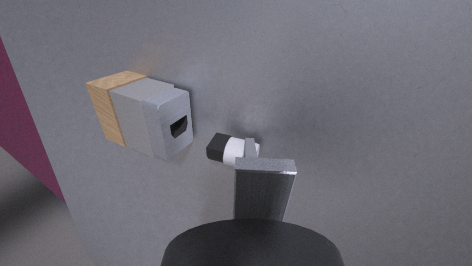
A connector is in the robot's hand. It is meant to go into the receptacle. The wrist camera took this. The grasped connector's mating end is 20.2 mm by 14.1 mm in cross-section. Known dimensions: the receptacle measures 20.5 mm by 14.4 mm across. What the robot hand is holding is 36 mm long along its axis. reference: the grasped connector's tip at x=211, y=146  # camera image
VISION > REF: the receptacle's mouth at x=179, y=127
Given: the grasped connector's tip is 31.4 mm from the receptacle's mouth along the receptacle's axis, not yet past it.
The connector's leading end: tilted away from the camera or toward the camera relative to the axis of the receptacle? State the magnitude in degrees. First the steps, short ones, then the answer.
If it were straight, the connector would be seen about 64° from end-on
It's seen about 71° from end-on
Its tail end leans 71 - 64 = 7° away from the camera, so its leading end points toward the camera
=> Toward, 7°

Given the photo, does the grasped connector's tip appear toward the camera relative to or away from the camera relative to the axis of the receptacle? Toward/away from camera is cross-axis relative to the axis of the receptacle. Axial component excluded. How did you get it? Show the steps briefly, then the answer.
Leading end at x=211, y=146, receptacle at x=179, y=127
Gap along the axis ≈ 31.4 mm
Pushed straight in, it lands at x=180, y=135
Its miss has a component of 3.2 px away from the camera
Scale that way ≈ 0.72 px/mm
Offset = 3.2 / 0.72 = 4.4 mm
=> Away

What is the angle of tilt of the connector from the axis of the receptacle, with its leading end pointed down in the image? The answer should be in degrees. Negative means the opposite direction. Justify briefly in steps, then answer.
Leading end at x=211, y=146
20 mm back along its center line: x=235, y=152
If it were straight, that would be at x=234, y=154
The difference has a component of 2.9 px up in the image
At about 1.32 px/mm, that's 2.9 / 1.32 = 2.2 mm
Its tail end leans asin(2.2 / 20) = 6° that way, so its leading end points down in the image
=> 6

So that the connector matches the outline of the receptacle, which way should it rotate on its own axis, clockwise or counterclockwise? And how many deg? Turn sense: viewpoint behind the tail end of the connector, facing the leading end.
Clockwise, 2°

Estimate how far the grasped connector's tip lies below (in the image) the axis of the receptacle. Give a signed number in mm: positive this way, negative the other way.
5.9

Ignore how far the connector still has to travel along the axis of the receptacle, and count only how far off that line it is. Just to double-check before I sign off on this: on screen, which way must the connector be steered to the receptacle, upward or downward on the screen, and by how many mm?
Upward, 5.9 mm
